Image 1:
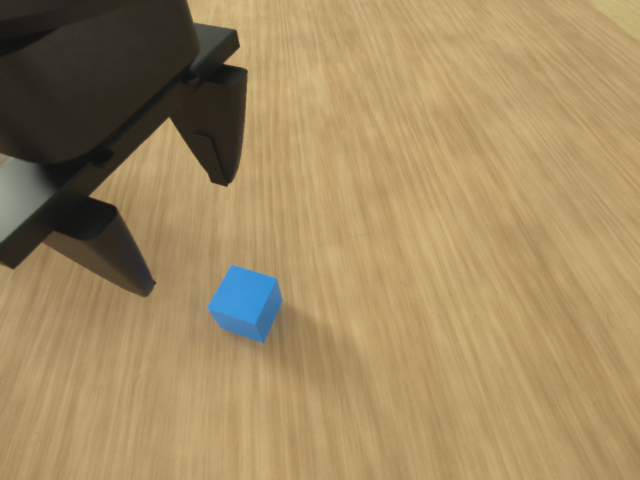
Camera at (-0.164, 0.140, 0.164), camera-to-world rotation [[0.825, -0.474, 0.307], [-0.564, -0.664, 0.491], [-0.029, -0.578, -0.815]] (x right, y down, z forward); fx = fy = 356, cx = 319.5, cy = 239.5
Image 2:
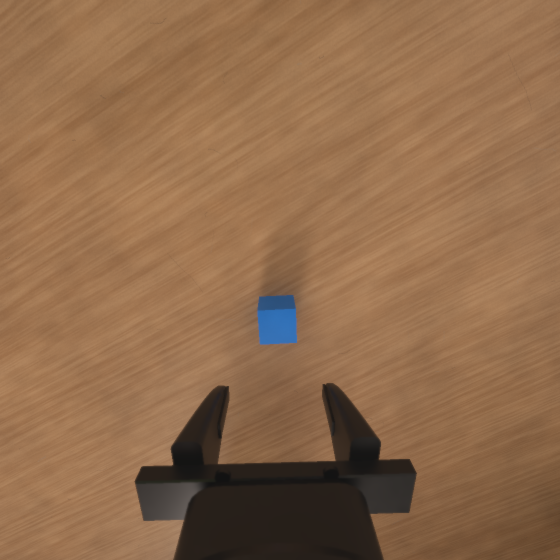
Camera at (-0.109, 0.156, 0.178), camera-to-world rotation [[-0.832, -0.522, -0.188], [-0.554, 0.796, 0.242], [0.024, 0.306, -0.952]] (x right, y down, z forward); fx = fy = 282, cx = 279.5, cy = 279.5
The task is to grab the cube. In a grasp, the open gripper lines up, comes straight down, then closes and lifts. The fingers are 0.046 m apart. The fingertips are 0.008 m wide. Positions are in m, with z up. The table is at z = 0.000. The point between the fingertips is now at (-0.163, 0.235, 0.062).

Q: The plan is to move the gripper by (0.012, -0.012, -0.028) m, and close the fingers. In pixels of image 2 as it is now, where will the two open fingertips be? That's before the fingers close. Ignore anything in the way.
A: (229, 334) and (310, 332)

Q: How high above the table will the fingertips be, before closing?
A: 0.034 m

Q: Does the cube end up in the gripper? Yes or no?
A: No
